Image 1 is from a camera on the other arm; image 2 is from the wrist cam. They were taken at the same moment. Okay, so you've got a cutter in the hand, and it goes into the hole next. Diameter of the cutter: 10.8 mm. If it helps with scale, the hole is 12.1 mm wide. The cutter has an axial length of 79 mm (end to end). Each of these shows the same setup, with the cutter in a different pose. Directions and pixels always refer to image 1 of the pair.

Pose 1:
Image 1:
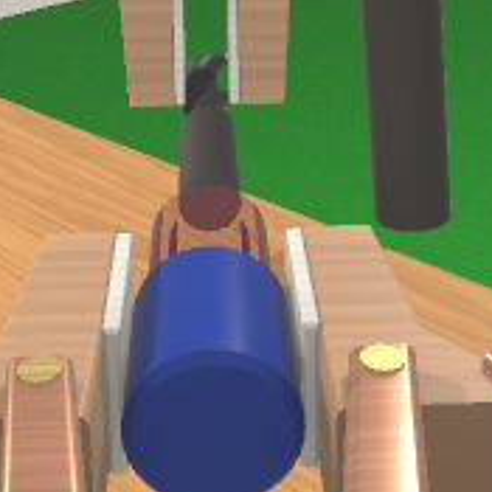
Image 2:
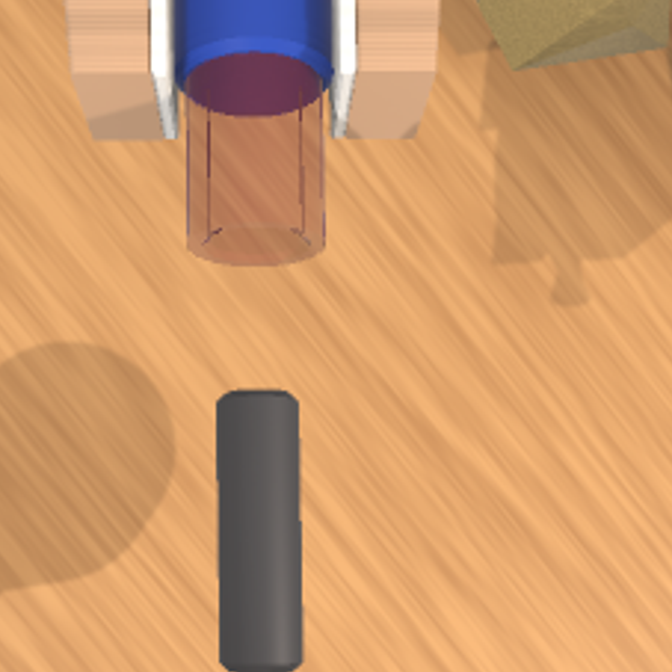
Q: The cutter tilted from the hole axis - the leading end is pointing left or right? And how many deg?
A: 0 deg
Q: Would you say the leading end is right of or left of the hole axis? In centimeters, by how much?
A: Right, 0.02 cm
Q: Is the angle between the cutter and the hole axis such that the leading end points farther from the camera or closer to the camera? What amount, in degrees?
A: Closer, 1 deg
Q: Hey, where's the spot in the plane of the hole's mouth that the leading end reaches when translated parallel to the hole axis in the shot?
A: (211, 258)
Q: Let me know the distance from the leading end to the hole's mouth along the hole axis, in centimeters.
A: 1.84 cm

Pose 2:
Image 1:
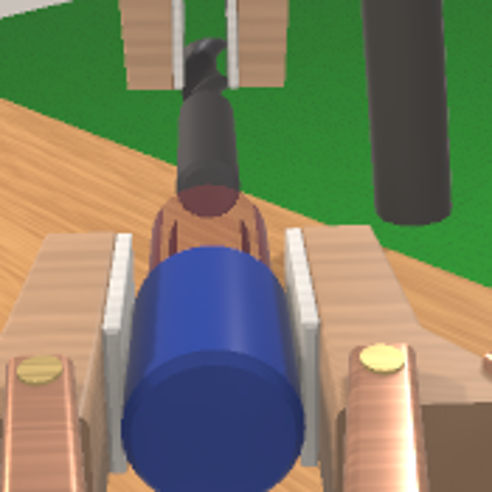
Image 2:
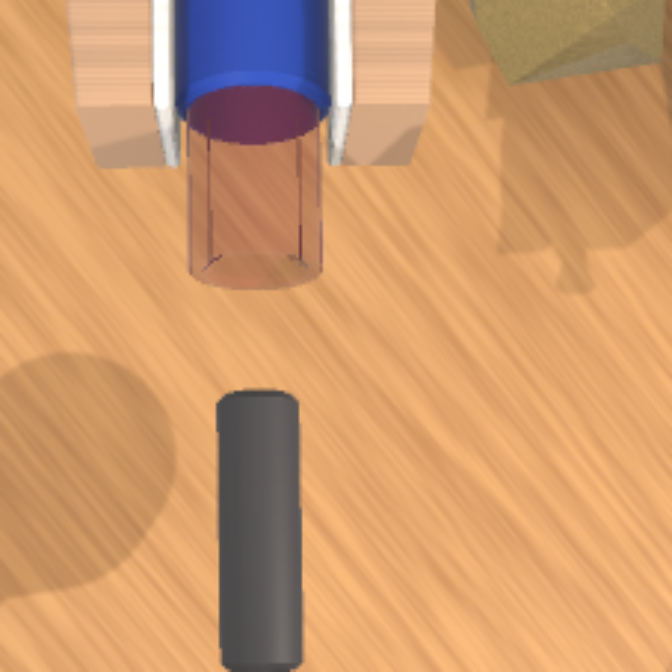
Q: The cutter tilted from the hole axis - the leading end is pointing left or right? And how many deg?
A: 0 deg
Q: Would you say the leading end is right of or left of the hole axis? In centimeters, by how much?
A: 0.00 cm
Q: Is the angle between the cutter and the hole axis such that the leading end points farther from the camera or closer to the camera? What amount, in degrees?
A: 0 deg
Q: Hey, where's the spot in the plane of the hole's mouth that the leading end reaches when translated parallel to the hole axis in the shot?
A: (209, 237)
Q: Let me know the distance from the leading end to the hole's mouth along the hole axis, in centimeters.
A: 1.64 cm

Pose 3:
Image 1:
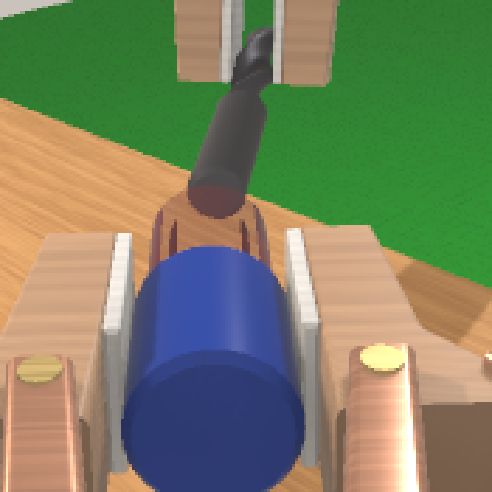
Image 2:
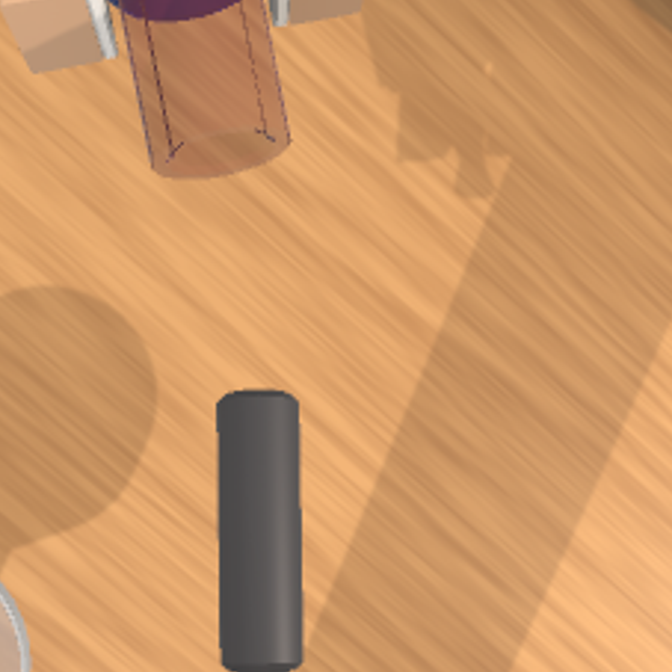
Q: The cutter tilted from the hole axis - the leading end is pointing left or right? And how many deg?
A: Left, 10 deg
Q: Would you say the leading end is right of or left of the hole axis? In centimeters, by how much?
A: Right, 0.11 cm
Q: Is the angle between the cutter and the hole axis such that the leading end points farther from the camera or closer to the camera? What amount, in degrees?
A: Farther, 4 deg
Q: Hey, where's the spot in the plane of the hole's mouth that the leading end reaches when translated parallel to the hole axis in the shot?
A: (217, 278)
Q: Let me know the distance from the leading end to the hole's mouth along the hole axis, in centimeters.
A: 2.92 cm

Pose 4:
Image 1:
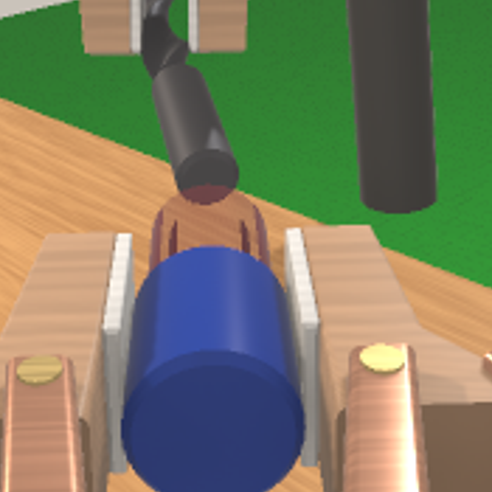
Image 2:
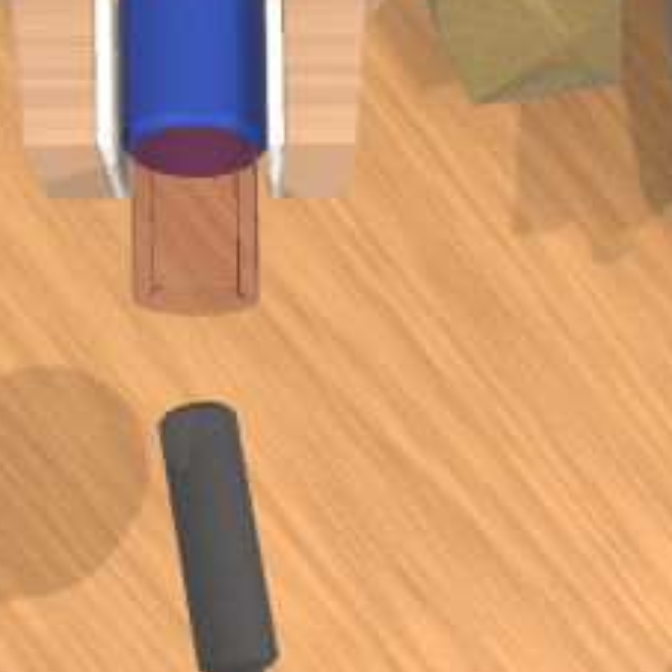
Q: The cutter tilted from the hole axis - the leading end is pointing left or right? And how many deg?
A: Right, 9 deg
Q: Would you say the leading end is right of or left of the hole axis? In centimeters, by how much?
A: Right, 0.01 cm
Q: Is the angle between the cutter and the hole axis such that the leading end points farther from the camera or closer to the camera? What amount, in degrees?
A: Farther, 7 deg
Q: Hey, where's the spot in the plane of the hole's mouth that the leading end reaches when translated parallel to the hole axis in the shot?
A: (209, 225)
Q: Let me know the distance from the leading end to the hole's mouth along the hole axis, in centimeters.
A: 1.62 cm

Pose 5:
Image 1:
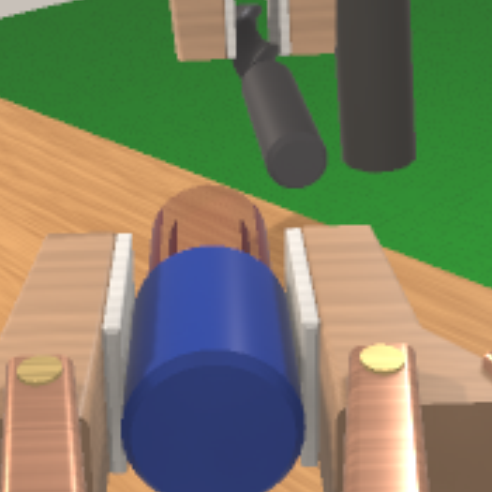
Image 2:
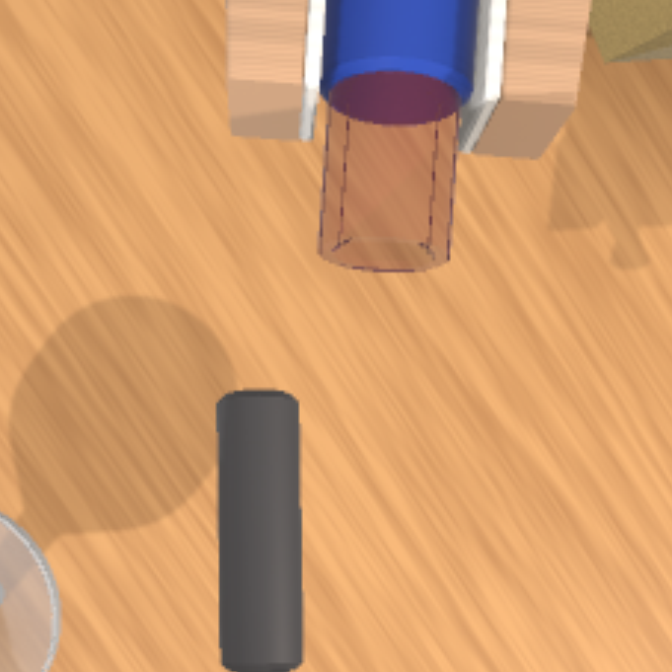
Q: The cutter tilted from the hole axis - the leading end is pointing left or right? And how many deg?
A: Right, 5 deg
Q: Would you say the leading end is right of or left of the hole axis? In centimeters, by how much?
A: Right, 1.56 cm
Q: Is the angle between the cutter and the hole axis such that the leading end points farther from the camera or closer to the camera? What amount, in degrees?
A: Farther, 4 deg
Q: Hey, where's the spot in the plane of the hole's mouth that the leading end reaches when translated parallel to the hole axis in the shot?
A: (310, 217)
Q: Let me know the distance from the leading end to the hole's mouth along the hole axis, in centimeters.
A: 2.02 cm
